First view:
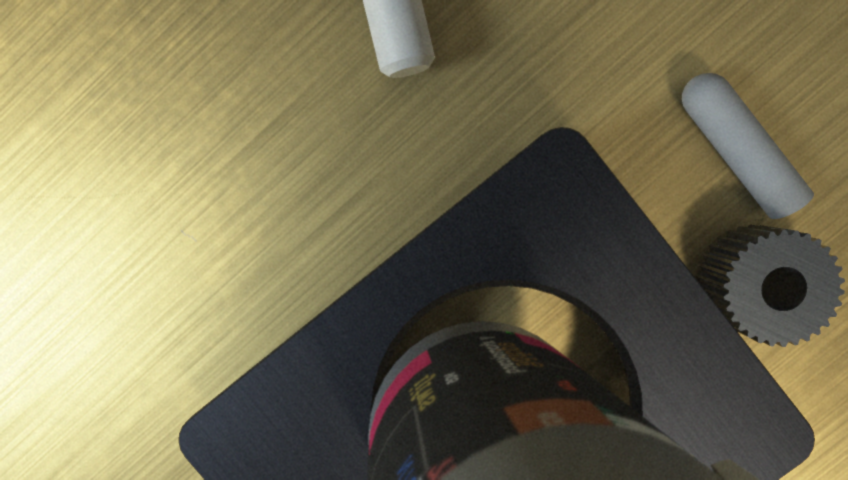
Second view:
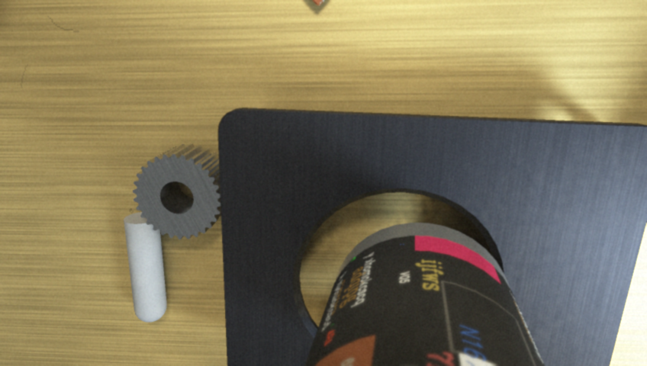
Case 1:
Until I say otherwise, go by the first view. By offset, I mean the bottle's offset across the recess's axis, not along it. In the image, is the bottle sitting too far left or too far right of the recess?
Left
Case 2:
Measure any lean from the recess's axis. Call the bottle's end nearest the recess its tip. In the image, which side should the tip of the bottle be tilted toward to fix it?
Right
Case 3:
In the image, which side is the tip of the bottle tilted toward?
Left
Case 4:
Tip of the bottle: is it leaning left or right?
Left.
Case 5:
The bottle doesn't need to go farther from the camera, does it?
No, it doesn't.
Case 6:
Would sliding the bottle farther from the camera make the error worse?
Yes
